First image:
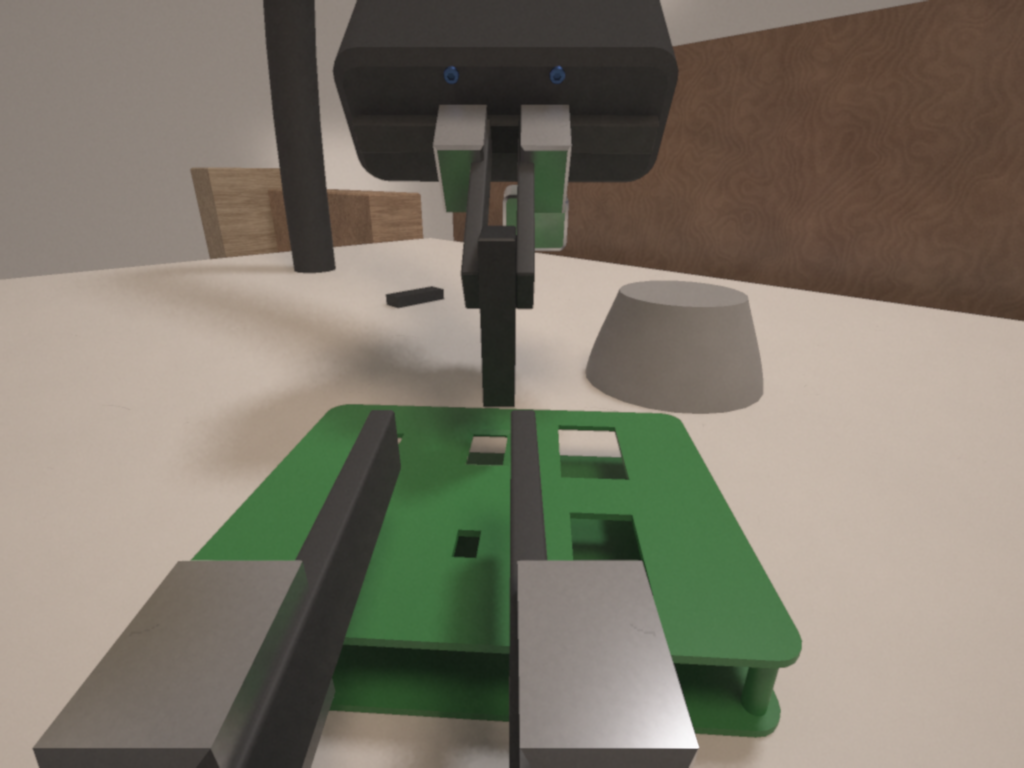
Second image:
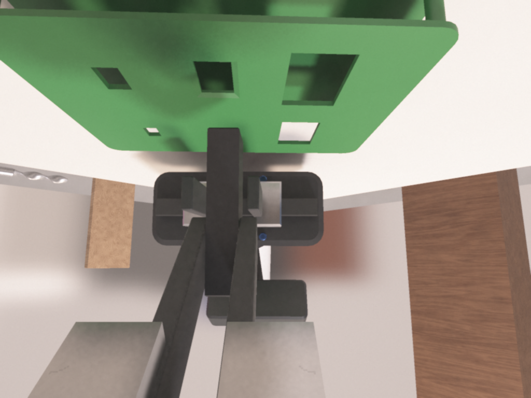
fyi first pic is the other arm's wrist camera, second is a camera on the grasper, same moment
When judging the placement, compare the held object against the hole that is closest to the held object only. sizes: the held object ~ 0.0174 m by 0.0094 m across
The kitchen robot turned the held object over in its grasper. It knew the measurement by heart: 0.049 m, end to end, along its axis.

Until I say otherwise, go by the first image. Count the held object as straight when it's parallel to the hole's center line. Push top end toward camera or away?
away
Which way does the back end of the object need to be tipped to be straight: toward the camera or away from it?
The back end needs to be tipped away from the camera.
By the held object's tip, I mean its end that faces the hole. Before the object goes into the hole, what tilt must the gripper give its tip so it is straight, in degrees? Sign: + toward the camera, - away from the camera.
+6°
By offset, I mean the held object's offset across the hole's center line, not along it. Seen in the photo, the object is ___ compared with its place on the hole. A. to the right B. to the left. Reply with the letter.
A
